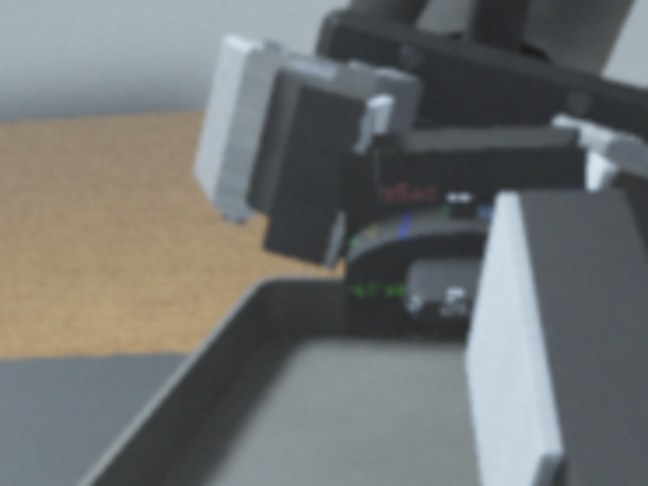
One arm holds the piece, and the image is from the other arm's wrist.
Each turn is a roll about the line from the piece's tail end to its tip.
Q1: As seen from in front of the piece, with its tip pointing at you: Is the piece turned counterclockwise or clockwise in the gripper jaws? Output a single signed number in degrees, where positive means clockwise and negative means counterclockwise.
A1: -16.4
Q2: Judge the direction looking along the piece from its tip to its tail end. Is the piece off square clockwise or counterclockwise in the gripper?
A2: counterclockwise
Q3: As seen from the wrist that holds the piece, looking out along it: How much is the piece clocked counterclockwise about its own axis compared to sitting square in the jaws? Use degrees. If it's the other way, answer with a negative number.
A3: -16.4
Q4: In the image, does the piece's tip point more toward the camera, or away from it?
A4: toward
